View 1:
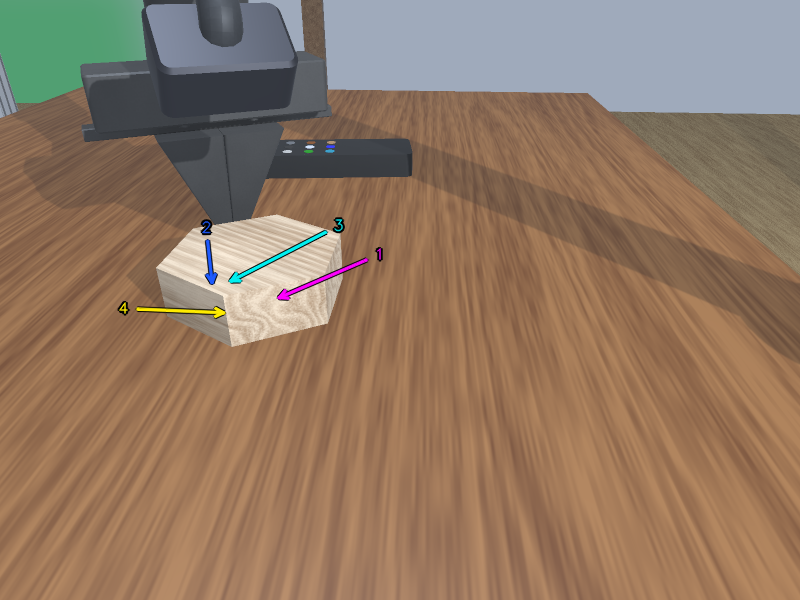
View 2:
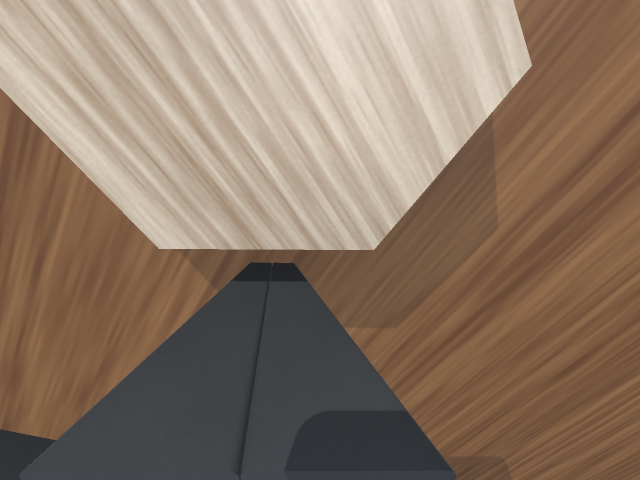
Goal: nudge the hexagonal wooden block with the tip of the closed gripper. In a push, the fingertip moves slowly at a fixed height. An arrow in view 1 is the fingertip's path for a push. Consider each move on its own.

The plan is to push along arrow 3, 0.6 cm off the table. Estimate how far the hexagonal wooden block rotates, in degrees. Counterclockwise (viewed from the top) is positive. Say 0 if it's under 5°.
36

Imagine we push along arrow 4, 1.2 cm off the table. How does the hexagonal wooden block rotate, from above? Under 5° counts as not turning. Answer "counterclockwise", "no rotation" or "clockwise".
counterclockwise

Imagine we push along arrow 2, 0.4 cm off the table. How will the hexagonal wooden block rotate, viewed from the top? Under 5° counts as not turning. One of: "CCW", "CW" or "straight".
CCW
